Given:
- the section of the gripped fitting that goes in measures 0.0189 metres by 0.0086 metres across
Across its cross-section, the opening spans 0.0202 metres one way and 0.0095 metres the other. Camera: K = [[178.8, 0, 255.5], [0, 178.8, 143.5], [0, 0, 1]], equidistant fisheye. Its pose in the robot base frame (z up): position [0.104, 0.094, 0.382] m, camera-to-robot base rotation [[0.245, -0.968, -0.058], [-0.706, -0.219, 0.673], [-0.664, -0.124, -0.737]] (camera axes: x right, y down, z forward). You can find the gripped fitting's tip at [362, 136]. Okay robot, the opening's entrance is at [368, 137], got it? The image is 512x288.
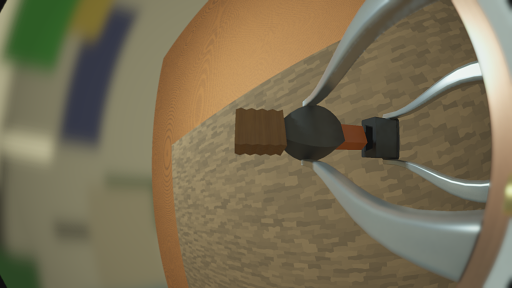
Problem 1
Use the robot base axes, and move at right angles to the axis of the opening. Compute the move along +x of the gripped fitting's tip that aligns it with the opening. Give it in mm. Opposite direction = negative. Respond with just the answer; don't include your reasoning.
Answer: -0.5
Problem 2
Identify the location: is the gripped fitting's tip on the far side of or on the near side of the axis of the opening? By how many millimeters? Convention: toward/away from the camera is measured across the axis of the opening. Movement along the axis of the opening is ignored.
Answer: far side, 2.0 mm
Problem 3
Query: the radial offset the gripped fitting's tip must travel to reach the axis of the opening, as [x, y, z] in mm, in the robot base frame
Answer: [-0.5, -1.5, 1.3]
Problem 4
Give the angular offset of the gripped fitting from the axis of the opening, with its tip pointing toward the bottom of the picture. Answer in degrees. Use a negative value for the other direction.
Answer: -0.8
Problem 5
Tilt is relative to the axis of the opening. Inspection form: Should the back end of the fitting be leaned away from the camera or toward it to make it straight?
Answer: The back end should be leaned 4.2° away from the camera.
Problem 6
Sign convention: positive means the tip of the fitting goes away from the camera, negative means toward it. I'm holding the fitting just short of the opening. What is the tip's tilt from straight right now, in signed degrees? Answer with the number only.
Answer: 4.2
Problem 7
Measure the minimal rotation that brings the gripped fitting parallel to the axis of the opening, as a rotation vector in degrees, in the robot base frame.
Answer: [-4, 0, -1]
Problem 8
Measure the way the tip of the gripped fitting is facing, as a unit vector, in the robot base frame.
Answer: [0.22, -0.64, -0.74]
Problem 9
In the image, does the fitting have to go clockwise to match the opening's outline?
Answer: Yes.
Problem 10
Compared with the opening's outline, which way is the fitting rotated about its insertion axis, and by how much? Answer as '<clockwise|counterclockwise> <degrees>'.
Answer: counterclockwise 23.0
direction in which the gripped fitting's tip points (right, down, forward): [0.99, 0.02, 0.10]
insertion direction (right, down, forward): [1.00, 0.04, 0.03]
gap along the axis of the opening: 5.1 mm
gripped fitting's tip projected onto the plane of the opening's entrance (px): [367, 137]
